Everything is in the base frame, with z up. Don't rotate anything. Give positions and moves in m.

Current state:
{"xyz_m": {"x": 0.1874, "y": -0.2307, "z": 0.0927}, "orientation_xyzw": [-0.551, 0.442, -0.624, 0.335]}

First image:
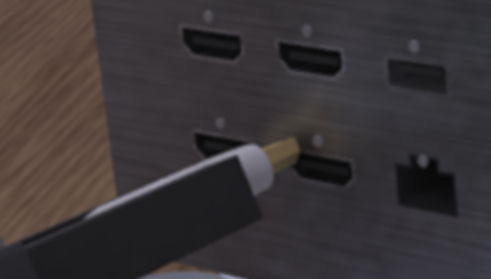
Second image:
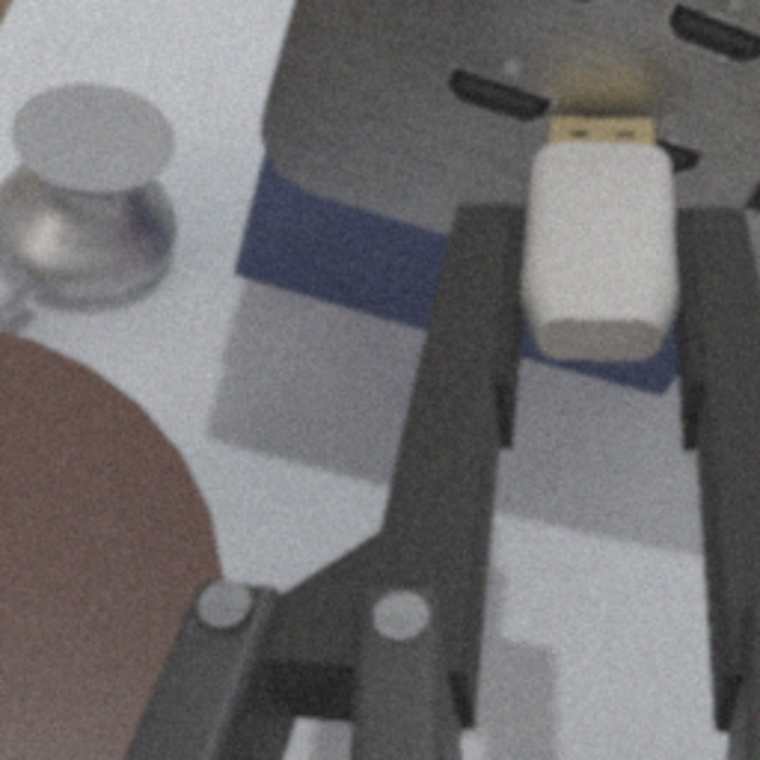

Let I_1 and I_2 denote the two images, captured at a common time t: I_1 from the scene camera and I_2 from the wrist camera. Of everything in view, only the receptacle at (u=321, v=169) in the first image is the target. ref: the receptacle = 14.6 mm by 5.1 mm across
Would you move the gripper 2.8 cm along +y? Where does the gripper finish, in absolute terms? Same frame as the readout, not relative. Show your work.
Now at {"x": 0.1874, "y": -0.2307, "z": 0.0927}
Move by {"x": 0.0000, "y": 0.0280, "z": 0.0000}
x: 0.1874 + 0.0000 = 0.1874
y: -0.2307 + 0.0280 = -0.2027
z: 0.0927 + 0.0000 = 0.0927
Final answer: {"x": 0.1874, "y": -0.2027, "z": 0.0927}
